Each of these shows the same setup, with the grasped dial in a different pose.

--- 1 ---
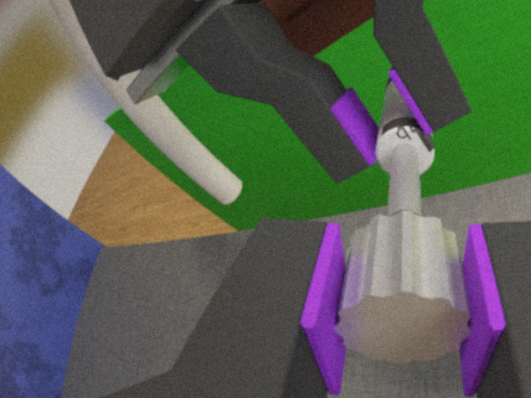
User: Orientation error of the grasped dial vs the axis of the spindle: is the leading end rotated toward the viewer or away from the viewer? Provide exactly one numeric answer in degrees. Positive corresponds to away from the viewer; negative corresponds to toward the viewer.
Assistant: 0.0

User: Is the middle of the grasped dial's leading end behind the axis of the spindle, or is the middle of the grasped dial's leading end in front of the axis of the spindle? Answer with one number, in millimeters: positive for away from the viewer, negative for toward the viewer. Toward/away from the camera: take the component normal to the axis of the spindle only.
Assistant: 0.0

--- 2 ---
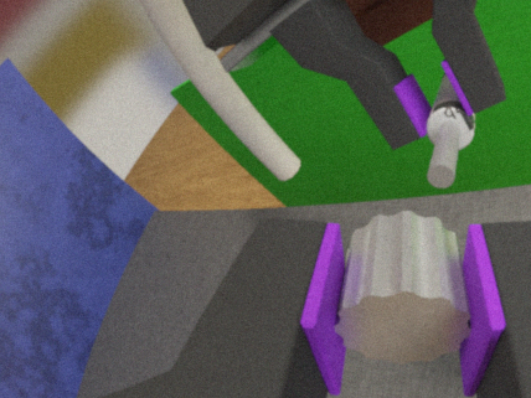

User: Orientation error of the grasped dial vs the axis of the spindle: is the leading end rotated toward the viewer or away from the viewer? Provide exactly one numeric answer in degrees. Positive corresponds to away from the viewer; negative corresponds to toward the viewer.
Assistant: 2.3

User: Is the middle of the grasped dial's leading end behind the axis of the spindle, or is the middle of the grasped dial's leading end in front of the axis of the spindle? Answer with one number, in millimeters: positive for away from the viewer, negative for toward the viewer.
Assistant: -2.4

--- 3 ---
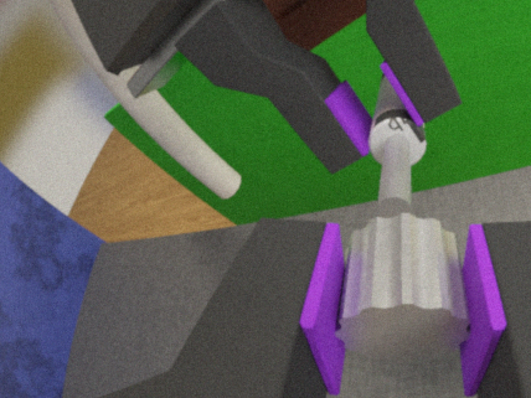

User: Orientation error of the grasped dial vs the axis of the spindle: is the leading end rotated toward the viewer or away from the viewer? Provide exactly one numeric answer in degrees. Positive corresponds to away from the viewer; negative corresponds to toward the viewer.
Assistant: -4.5

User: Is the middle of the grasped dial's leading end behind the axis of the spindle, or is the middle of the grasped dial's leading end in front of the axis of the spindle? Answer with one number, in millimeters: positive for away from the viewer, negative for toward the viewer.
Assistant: 0.0

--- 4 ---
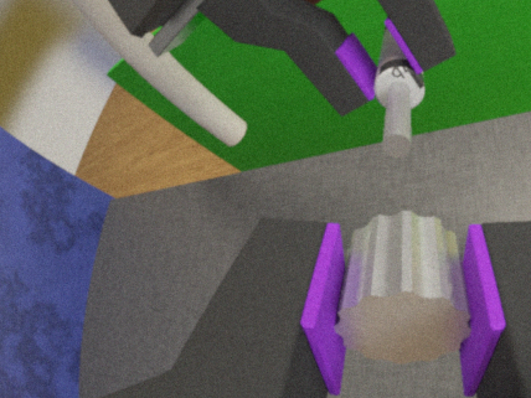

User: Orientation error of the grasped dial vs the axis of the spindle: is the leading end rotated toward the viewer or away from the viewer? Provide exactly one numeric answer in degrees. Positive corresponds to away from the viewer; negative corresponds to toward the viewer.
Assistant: 10.3

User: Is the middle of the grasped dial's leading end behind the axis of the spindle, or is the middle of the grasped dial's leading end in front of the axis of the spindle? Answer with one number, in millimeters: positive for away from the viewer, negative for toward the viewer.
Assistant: -0.1

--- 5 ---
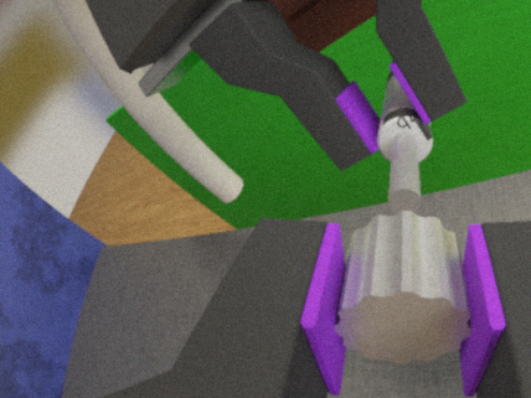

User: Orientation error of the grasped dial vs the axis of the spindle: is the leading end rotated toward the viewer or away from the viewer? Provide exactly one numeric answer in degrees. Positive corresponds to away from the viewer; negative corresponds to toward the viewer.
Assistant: 0.0

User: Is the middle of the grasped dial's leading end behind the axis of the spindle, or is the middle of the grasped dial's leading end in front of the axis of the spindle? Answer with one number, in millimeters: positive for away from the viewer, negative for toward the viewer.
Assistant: 0.1

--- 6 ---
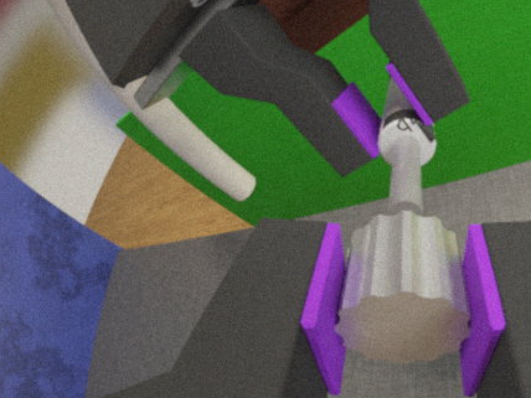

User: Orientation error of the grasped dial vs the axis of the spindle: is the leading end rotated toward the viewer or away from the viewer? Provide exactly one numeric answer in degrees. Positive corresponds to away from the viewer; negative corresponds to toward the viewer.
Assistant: 1.9

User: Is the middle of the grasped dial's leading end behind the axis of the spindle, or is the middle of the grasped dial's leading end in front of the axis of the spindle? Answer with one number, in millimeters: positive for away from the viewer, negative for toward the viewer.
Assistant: 0.0
